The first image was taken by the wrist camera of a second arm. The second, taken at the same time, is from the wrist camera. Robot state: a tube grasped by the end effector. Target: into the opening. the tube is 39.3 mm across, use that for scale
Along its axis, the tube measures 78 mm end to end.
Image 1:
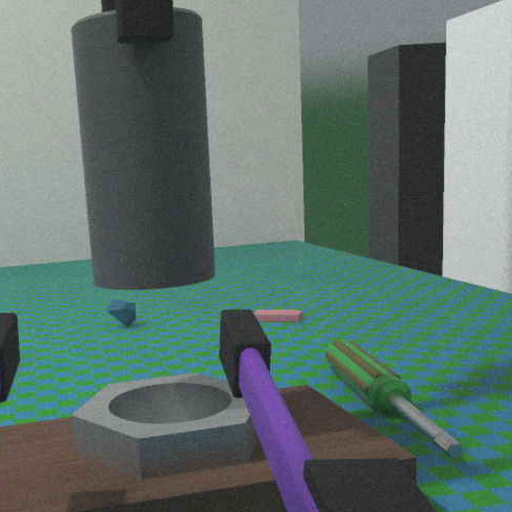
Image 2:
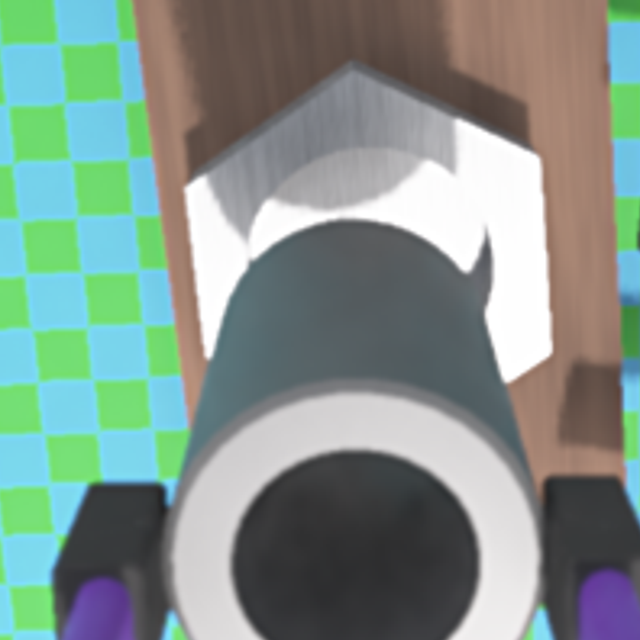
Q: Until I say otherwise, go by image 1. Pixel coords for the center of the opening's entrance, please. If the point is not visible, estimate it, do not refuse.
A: [169, 401]
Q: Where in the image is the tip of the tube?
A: [154, 278]
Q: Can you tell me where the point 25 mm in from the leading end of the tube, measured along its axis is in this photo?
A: [148, 200]
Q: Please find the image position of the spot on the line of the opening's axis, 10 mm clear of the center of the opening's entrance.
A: [167, 372]
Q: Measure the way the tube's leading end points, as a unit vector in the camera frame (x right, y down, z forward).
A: [0.07, 0.97, 0.21]
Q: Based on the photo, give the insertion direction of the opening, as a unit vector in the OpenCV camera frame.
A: [0.07, 0.97, 0.21]
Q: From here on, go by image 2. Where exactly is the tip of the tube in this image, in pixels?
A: [354, 352]
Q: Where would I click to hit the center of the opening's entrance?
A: [371, 272]
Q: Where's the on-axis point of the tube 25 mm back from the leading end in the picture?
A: [354, 406]
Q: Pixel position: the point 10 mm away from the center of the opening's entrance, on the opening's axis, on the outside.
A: [372, 287]
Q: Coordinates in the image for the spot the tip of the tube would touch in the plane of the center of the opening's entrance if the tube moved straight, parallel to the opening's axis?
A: [353, 283]
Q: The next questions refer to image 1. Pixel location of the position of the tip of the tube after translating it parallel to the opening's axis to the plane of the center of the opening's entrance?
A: [162, 399]
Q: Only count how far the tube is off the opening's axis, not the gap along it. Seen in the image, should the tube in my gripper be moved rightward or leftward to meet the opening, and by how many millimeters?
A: Rightward, 2.2 mm
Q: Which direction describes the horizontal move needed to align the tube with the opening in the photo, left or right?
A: Right
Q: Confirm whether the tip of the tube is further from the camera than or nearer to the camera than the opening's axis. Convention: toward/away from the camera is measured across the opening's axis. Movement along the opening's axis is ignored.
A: further
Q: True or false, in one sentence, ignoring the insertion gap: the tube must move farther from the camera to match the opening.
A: False, it must not move farther from the camera.
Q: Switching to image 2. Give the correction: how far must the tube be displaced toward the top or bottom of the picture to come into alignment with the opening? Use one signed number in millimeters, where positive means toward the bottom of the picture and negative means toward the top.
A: -1.8 mm
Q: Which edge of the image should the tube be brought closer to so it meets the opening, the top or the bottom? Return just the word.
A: top
